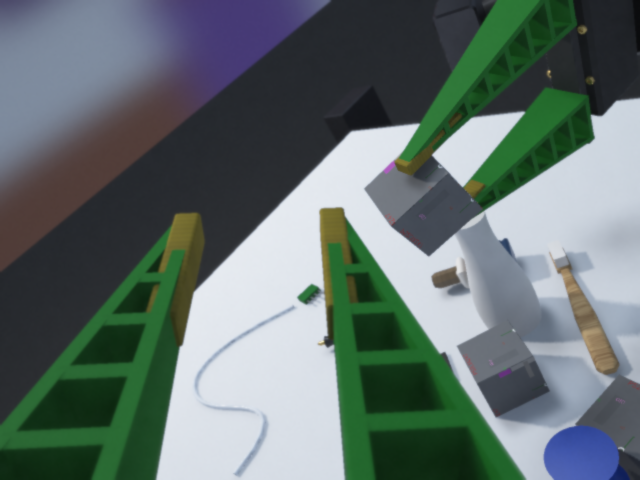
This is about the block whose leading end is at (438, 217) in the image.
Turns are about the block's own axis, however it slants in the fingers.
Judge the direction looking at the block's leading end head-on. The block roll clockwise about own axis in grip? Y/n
no

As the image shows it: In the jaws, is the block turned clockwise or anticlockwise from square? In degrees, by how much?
16.7° anticlockwise

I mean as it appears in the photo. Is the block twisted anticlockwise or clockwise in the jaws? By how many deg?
16.7° anticlockwise
